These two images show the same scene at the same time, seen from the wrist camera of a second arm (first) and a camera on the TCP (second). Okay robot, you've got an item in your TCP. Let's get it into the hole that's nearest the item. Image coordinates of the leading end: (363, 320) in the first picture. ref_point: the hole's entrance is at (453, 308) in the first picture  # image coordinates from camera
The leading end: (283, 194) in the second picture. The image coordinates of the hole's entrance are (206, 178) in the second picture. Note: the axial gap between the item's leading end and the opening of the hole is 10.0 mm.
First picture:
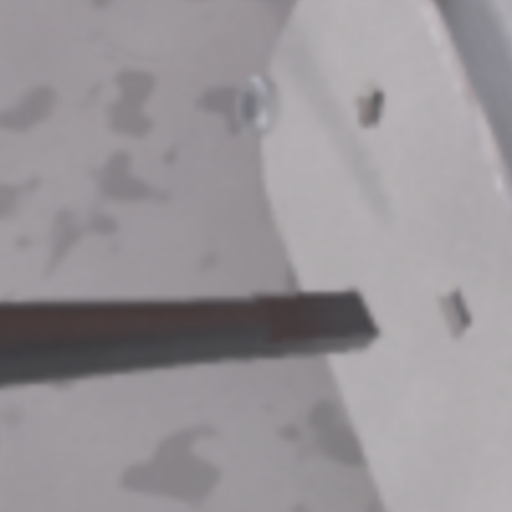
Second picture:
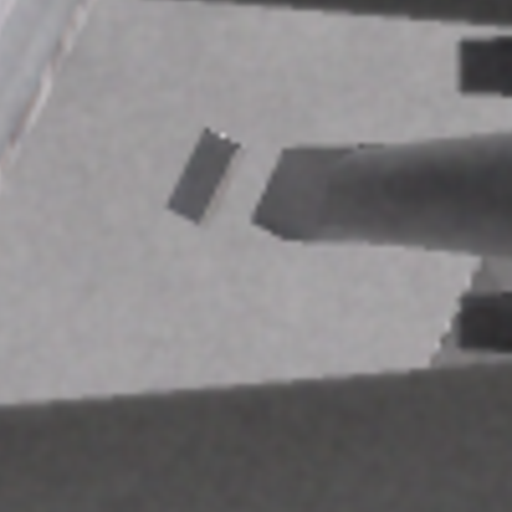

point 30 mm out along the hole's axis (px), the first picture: (169, 300)
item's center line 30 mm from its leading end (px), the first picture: (85, 338)
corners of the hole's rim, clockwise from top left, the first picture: (452, 273), (472, 322), (455, 343), (435, 294)
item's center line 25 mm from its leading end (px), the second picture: (462, 194)
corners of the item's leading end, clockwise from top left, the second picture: (282, 147), (317, 166), (284, 241), (248, 222)
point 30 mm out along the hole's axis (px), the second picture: (398, 255)
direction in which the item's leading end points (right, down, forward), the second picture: [-0.51, 0.00, 0.86]
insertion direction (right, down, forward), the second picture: [-0.51, -0.15, 0.85]
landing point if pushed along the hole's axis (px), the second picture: (225, 171)
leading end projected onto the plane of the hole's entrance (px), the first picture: (452, 322)
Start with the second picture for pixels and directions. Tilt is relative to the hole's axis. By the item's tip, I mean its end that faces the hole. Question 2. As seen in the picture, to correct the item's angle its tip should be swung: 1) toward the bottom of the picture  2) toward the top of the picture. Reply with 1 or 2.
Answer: 2
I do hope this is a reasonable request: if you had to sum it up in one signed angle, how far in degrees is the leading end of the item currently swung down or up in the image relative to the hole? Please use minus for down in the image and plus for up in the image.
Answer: -8°
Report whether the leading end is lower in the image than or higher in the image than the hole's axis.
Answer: higher
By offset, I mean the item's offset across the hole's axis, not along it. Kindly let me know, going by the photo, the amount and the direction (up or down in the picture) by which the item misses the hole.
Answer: Up, 0.8 mm
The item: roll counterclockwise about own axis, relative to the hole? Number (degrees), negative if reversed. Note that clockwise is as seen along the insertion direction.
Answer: -1
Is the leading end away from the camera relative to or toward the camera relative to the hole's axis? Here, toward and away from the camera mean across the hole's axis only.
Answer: away
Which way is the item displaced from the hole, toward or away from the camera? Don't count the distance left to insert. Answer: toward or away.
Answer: away
